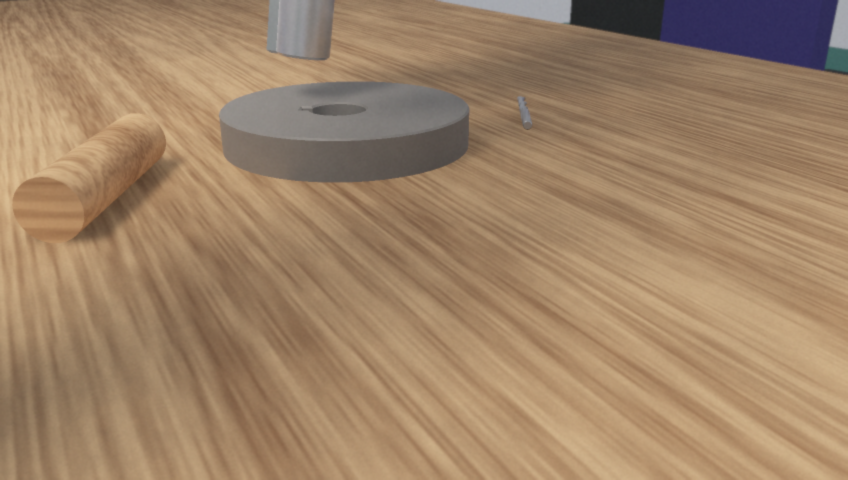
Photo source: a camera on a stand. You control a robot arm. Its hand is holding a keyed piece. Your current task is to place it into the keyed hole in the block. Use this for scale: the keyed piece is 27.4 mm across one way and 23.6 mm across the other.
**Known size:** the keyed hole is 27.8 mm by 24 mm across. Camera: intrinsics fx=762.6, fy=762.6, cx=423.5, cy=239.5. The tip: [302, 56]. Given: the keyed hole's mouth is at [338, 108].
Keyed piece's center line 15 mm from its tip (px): [305, 21]
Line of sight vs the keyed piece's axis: 84.2°
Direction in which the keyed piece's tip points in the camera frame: [-0.13, 0.94, 0.31]
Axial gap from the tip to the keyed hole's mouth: 19 mm
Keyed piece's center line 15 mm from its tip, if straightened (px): [300, 21]
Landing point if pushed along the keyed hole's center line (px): [305, 98]

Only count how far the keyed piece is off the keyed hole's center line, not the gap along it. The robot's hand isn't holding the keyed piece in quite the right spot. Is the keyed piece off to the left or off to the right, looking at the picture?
It's off to the left.

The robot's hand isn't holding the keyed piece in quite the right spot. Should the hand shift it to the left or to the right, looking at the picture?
It should shift it to the right.

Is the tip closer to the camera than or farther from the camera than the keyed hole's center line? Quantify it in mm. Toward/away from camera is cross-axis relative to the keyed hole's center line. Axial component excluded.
22 mm farther

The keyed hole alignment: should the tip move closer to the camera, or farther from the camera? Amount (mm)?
22 mm closer

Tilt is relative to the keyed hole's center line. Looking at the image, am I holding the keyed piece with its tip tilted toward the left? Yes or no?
Yes

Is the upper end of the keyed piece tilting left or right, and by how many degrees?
Right, 7.8 degrees

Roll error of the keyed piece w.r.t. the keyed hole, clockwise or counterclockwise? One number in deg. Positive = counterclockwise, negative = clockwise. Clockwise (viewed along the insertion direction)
-2.0

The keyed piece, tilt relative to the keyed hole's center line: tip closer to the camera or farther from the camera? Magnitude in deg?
3.7° closer

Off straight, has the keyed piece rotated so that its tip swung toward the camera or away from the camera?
Toward the camera
